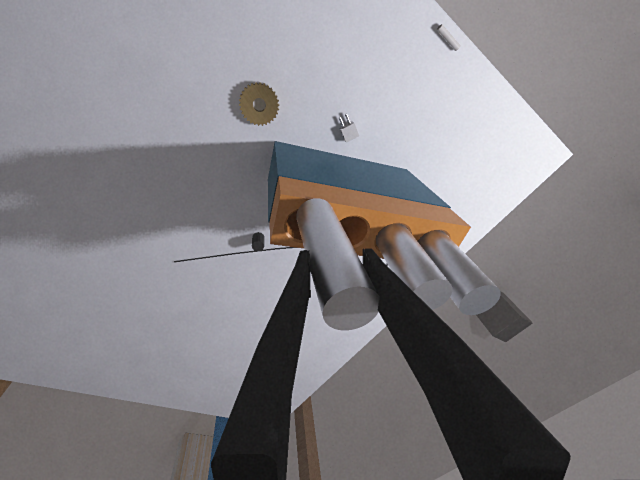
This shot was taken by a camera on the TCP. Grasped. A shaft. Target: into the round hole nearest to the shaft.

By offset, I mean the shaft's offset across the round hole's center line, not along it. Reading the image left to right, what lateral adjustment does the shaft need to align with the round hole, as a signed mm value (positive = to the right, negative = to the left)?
-10.2 mm
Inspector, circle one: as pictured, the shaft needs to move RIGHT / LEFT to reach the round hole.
Left
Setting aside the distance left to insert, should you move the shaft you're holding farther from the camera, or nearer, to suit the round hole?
Farther
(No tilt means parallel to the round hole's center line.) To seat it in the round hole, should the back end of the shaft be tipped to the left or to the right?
left
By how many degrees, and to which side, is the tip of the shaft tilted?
2.6° to the left
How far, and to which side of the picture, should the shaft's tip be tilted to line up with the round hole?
2.6° to the right
